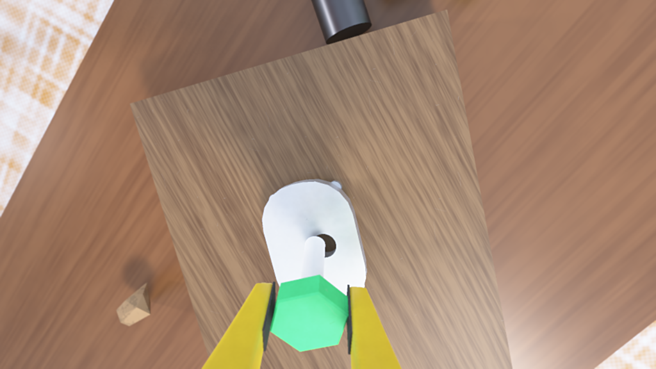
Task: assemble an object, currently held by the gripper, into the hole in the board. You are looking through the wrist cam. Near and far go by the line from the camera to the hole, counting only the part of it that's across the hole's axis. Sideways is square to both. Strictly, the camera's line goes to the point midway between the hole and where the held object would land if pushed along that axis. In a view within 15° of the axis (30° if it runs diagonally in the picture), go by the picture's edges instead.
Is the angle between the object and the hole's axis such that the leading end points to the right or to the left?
Left
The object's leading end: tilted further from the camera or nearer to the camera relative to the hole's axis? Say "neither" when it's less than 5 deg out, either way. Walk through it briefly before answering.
Leading end at [314, 244]
30 mm back along its center line: [310, 303]
If it were straight, that would be at [293, 280]
The difference has a component of 13.9 px further from the camera
At about 3.05 px/mm, that's 13.9 / 3.05 = 4.6 mm
Its rear end leans asin(4.6 / 30) = 9° that way, so its leading end points nearer to the camera
Final answer: Nearer
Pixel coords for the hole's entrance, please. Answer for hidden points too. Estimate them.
[324, 245]
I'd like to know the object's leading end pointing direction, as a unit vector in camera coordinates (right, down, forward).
[0.01, -0.42, 0.91]
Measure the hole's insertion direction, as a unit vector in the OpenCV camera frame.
[0.17, -0.18, 0.97]
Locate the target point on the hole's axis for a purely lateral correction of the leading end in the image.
[322, 248]
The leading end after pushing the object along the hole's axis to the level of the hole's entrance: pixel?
[316, 242]
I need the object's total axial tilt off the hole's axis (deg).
17
